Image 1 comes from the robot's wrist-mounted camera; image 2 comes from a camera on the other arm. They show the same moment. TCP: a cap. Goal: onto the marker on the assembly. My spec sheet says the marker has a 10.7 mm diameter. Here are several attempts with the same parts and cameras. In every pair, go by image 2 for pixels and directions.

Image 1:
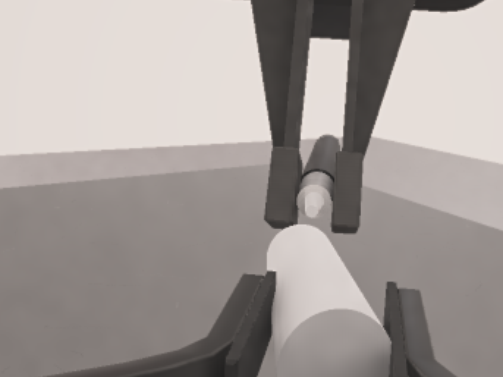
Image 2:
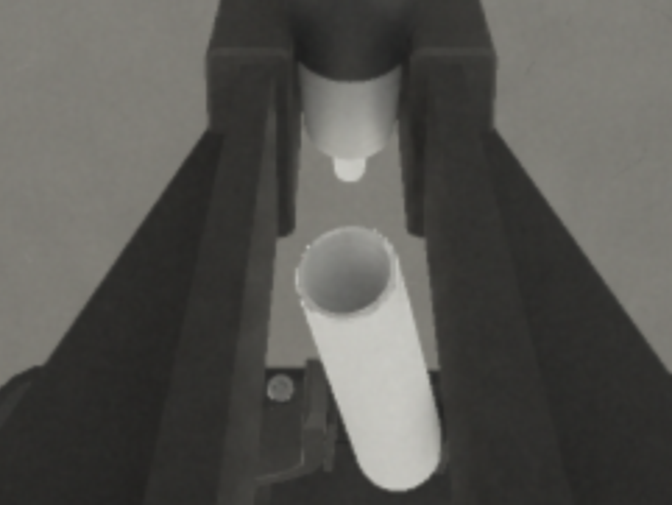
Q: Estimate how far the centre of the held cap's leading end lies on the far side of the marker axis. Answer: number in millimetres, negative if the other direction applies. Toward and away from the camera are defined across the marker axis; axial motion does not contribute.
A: 1.6

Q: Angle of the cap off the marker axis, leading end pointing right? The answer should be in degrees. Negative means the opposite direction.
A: -10

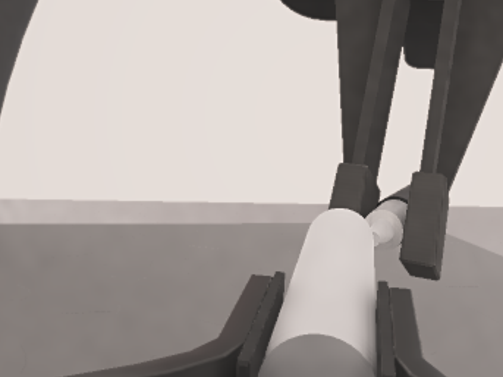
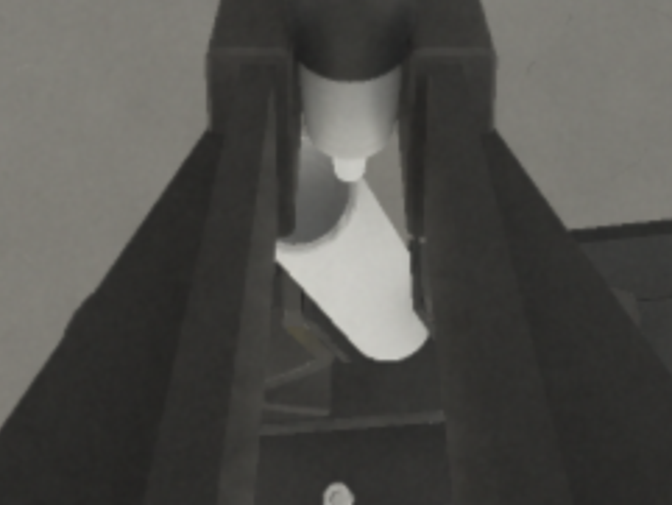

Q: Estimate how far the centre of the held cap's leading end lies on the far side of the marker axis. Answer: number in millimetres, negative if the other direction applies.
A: 0.2

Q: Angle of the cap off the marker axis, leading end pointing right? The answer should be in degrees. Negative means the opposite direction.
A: -15
